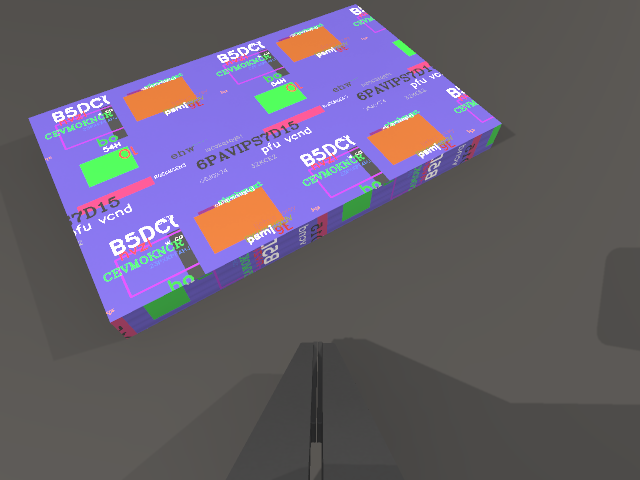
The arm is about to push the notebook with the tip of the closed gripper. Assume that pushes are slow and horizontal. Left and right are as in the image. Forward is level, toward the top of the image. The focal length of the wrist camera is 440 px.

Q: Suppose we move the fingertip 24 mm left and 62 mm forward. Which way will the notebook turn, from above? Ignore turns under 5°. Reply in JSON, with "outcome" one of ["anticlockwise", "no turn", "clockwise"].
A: {"outcome": "clockwise"}

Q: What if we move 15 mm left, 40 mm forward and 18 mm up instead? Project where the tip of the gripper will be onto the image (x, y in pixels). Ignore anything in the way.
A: (268, 197)
